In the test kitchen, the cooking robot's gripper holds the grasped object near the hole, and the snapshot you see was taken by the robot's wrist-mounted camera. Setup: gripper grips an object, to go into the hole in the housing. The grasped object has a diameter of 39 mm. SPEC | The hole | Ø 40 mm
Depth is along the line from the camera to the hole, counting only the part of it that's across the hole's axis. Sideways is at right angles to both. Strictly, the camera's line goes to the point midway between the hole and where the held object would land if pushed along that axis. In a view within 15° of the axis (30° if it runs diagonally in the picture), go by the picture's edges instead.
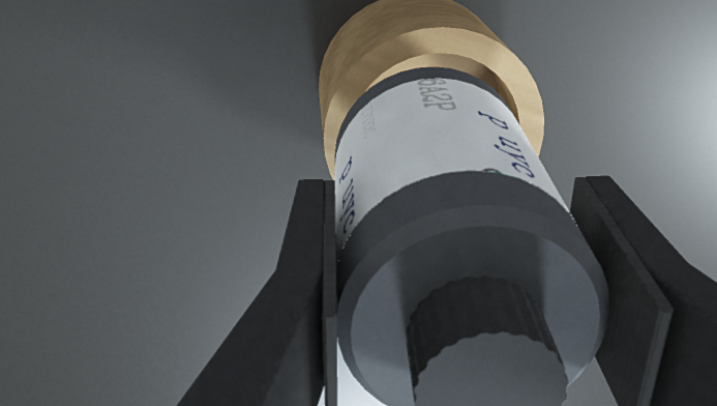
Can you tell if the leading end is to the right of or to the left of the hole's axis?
left
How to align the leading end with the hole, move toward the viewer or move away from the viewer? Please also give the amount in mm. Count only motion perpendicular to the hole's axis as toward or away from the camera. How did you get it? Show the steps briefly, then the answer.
Leading end at (426, 151), hole at (434, 137)
Gap along the axis ≈ 13.8 mm
Pushed straight in, it lands at (416, 128)
Its miss has a component of 16.0 px toward the viewer
Scale that way ≈ 3.97 px/mm
Offset = 16.0 / 3.97 = 4.0 mm
Answer: away, 4.0 mm
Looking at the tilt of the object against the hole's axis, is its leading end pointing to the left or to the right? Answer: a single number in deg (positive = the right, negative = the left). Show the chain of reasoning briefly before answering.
Leading end at (426, 151)
50 mm back along its center line: (462, 287)
If it were straight, that would be at (478, 278)
The difference has a component of 18.6 px to the left
At about 6.55 px/mm, that's 18.6 / 6.55 = 2.8 mm
Its rear end leans asin(2.8 / 50) = 3° that way, so its leading end points to the right
Answer: 3
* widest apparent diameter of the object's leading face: 164 px
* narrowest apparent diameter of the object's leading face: 147 px
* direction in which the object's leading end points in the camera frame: [-0.01, -0.46, 0.89]
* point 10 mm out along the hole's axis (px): (442, 154)
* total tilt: 3 deg
